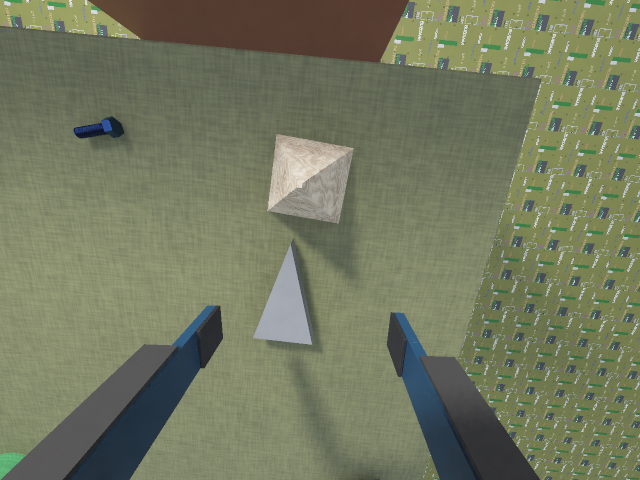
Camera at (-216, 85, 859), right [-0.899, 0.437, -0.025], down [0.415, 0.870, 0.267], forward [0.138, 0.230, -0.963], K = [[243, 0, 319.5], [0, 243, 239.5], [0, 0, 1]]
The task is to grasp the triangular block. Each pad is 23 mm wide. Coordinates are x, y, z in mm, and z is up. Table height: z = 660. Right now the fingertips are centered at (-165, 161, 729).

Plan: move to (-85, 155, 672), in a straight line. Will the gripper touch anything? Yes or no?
Yes

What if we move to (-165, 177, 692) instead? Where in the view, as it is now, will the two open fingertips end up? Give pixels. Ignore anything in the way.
(252, 310) and (384, 315)

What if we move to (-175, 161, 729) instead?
(235, 316) and (403, 322)

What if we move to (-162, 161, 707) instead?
(231, 304) and (377, 310)

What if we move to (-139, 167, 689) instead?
(219, 309) and (348, 315)
